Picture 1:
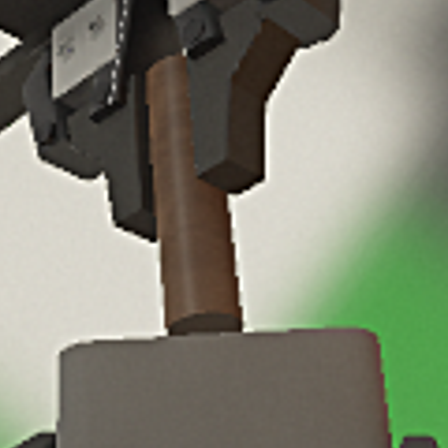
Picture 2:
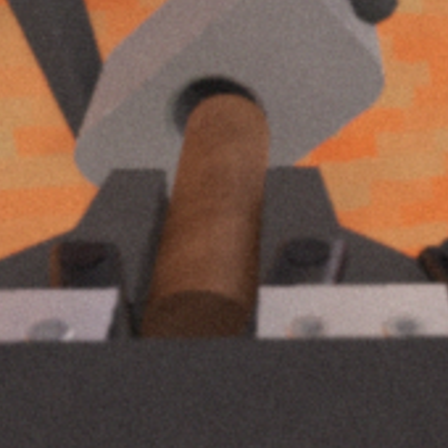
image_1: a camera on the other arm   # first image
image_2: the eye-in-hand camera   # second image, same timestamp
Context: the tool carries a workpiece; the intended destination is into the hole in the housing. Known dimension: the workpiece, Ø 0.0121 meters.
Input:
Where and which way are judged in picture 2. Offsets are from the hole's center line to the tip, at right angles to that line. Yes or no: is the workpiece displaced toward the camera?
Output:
Yes
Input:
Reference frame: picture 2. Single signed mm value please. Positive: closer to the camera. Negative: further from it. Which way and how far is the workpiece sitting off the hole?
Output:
2
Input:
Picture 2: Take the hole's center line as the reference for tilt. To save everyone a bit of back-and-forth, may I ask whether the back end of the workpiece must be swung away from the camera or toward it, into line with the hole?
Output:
Away
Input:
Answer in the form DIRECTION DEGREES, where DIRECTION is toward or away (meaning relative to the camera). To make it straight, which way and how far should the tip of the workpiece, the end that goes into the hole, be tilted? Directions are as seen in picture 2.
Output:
toward 5
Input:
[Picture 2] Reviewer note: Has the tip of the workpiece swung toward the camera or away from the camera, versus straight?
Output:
The tip has swung 5° away from the camera.
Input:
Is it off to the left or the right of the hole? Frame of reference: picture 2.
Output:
right
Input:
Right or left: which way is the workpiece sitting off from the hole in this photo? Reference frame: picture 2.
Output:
right
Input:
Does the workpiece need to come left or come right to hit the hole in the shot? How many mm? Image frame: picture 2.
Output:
Left, 2 mm
